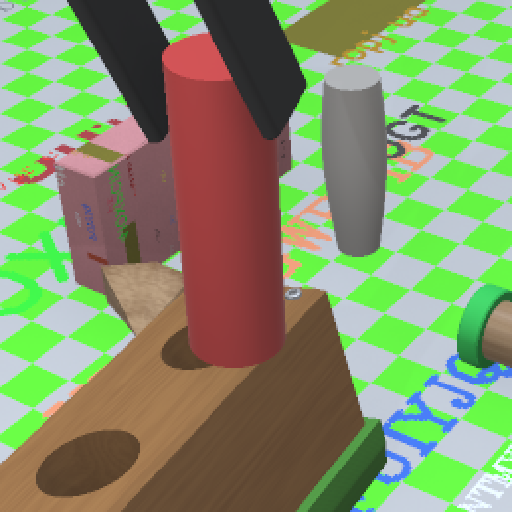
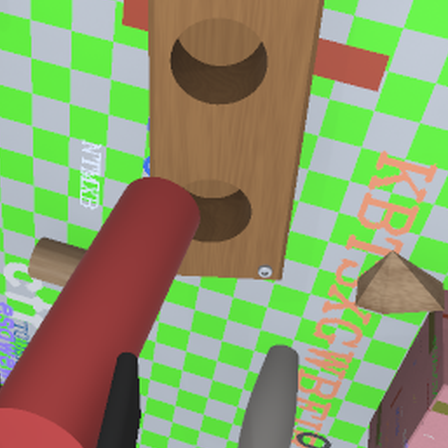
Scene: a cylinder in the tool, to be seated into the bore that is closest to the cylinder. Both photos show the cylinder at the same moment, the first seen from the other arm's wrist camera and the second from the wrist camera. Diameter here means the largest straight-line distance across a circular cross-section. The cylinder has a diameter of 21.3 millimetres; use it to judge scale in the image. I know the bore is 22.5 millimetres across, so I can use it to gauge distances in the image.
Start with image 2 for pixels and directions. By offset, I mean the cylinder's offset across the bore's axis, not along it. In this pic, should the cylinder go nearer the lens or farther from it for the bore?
Farther
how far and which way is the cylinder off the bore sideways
13.0 mm left
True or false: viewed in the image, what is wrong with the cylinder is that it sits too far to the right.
False
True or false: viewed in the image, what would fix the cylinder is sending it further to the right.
True
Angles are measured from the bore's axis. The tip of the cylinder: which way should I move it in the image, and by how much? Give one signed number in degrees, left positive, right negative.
15°
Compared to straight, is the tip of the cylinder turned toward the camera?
Yes
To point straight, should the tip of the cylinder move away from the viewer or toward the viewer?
away
